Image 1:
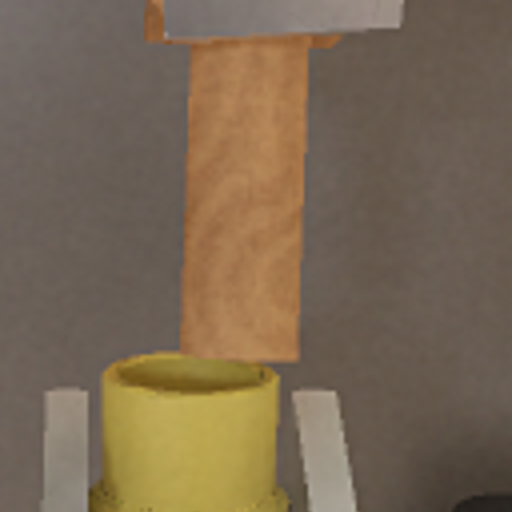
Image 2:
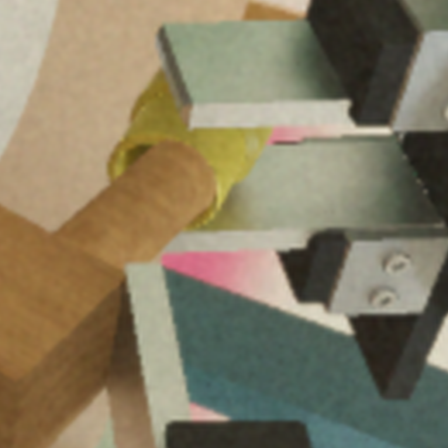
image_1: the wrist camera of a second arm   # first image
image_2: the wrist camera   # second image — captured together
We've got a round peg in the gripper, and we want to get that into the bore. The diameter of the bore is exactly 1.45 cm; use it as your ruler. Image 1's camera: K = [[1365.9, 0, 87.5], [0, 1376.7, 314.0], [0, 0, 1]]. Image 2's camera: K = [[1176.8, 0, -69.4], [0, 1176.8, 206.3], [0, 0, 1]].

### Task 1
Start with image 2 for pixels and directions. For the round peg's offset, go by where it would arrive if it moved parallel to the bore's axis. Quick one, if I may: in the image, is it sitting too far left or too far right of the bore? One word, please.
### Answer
right

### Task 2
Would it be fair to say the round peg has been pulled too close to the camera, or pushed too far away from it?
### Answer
pulled

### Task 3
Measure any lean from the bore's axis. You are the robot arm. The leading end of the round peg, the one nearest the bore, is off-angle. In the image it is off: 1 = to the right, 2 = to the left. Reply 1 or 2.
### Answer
1

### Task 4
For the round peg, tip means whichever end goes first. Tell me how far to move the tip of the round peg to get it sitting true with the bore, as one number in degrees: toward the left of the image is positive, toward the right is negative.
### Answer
11°
